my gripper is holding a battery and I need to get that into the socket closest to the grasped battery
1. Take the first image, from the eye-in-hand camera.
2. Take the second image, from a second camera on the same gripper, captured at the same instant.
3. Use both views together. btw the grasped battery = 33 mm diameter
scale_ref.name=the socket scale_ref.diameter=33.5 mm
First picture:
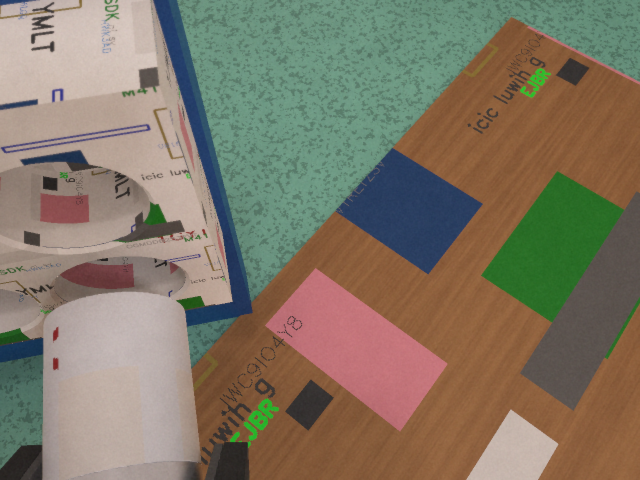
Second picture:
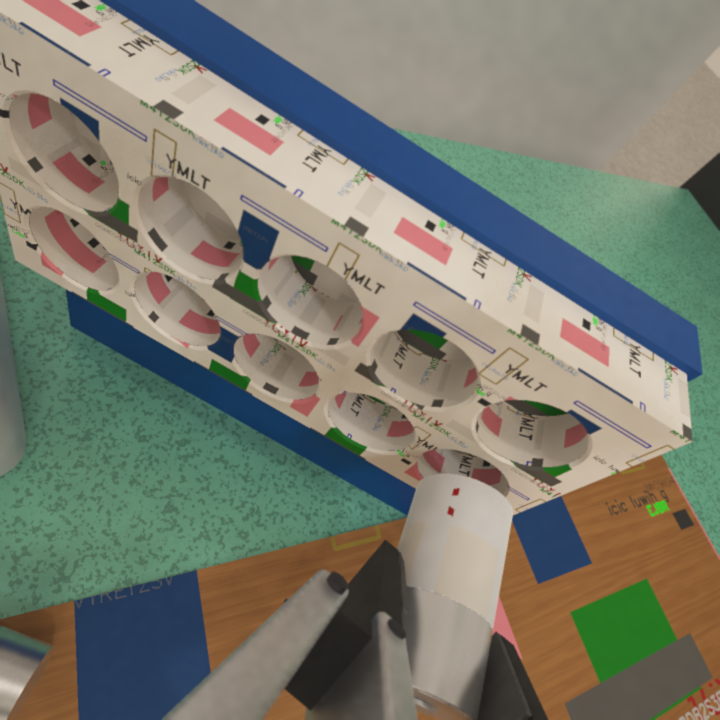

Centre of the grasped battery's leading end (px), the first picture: [117, 319]
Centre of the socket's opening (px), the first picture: [122, 287]
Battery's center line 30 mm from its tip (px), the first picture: [123, 442]
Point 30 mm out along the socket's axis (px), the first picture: [128, 399]
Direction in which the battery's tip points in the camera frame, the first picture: [-0.20, -0.87, 0.45]
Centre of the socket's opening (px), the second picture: [460, 478]
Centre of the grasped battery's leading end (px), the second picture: [463, 500]
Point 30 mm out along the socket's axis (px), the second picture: [440, 554]
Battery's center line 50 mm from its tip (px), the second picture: [425, 656]
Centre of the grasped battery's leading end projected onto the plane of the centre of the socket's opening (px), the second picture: [470, 472]
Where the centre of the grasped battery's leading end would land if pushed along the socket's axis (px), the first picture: [114, 277]
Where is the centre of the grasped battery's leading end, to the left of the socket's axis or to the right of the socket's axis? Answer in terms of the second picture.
Right
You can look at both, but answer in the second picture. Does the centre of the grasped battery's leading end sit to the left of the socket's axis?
No
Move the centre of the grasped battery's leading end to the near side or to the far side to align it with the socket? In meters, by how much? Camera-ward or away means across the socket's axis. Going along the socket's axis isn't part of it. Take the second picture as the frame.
Far side, 0.006 m
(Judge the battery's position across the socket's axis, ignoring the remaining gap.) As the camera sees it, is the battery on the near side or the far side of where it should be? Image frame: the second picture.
the near side
